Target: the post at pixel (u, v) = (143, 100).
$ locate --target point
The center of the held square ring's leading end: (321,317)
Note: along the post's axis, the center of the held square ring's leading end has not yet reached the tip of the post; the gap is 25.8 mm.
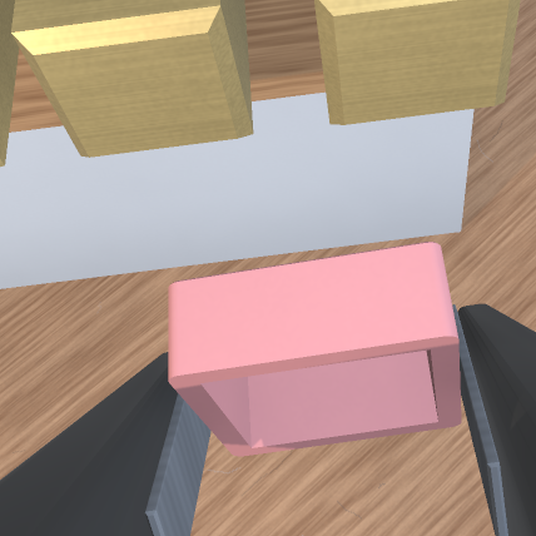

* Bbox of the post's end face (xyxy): [33, 32, 237, 157]
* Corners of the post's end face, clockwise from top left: (33,55), (207,32), (237,138), (89,157)
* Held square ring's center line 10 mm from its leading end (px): (329,392)
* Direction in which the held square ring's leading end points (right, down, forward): [-0.10, -0.85, 0.51]
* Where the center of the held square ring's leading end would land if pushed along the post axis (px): (305,153)

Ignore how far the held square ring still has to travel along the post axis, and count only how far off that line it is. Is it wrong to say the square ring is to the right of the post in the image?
No

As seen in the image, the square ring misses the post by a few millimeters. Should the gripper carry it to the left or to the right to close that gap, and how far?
To the left, 21 mm

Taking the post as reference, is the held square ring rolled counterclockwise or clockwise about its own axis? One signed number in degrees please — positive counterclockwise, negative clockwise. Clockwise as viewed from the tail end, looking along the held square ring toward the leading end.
4

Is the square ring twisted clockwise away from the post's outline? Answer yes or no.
No

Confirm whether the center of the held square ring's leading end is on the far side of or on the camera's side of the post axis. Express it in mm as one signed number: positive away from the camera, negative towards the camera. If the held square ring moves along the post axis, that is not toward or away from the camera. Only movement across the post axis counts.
13

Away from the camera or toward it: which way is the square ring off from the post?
away
